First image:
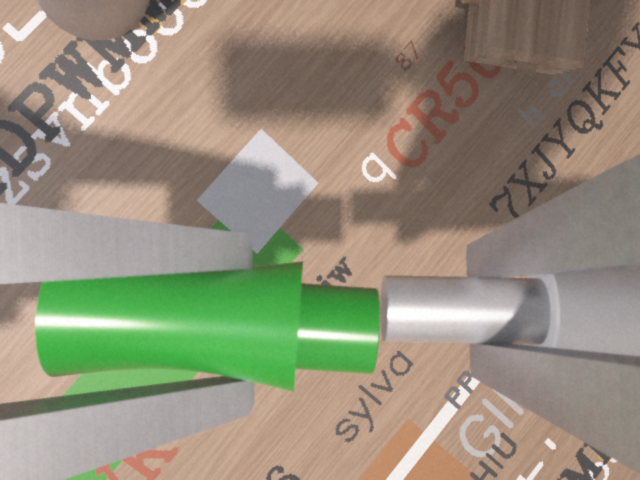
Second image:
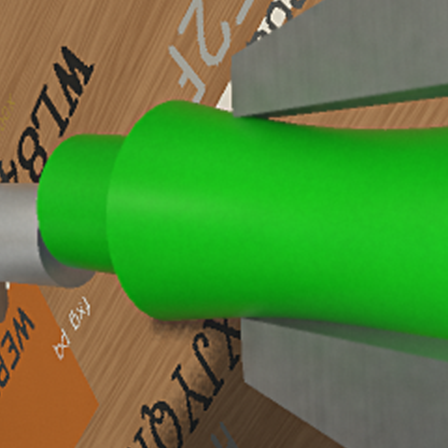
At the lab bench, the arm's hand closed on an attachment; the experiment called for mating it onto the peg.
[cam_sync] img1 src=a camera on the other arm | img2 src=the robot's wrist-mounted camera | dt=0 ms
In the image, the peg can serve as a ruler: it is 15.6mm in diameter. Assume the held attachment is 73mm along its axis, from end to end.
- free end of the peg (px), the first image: (384, 308)
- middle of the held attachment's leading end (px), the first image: (374, 330)
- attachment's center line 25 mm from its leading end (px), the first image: (267, 323)
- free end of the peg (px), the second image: (73, 235)
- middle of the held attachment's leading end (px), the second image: (81, 200)
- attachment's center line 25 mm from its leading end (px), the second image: (221, 213)
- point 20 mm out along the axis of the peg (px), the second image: (181, 242)
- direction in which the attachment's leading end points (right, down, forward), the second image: [-0.69, 0.01, 0.73]
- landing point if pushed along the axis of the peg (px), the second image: (70, 200)
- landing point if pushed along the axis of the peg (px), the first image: (383, 331)

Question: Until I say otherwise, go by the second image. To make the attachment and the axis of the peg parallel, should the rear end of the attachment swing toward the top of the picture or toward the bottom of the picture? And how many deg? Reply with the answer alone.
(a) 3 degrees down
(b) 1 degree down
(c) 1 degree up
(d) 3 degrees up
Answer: d

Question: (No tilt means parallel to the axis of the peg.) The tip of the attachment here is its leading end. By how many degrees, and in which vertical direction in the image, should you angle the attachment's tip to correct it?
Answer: 3° down

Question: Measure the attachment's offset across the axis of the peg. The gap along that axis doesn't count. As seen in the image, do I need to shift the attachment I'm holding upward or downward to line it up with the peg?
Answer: downward

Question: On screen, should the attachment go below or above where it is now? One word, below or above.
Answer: below

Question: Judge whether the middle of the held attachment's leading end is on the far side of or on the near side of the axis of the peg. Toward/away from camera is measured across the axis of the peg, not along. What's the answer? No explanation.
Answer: near side

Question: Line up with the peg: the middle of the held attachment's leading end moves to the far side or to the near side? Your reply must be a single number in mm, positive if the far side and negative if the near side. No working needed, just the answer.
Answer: 1
